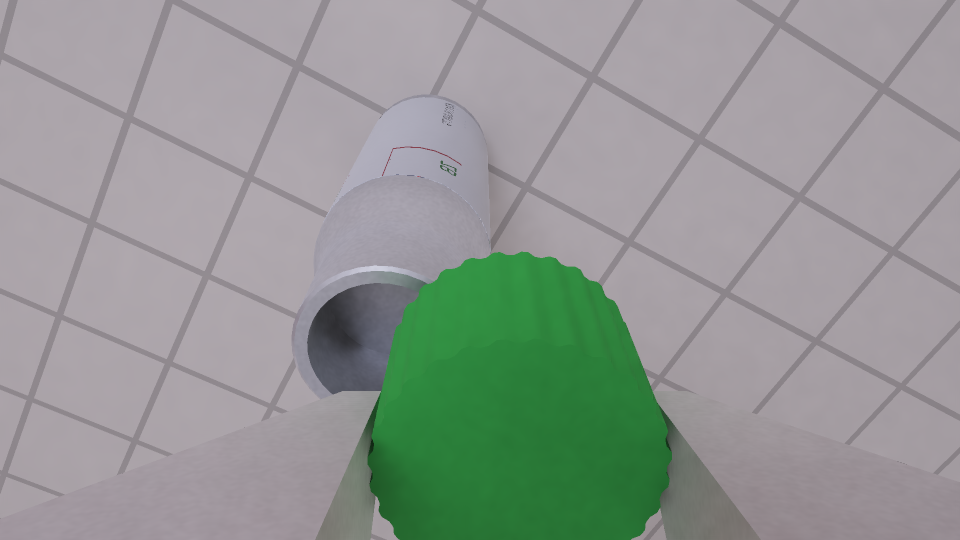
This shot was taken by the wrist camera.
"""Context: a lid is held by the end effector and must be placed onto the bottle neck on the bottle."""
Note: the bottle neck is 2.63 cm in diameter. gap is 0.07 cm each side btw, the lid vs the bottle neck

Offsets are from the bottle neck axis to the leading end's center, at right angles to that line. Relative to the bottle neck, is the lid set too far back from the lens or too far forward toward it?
Too far forward toward the lens, 3.3 mm.
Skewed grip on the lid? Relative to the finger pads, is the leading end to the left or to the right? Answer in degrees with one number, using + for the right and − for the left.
0
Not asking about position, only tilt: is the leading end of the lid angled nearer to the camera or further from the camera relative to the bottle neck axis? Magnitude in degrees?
Further, 2 degrees
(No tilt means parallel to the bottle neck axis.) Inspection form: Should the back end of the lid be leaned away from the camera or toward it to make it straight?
The back end should be leaned 2° away from the camera.
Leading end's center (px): [510, 362]
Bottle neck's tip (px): [383, 350]
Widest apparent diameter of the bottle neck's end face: 177 px
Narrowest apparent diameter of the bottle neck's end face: 150 px
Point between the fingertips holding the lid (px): [514, 406]
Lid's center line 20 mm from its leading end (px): [518, 455]
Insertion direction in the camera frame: [0.00, -0.42, 0.91]
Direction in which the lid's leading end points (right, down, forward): [0.00, -0.40, 0.92]
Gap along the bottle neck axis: 5.7 mm
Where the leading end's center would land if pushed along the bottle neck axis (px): [509, 340]
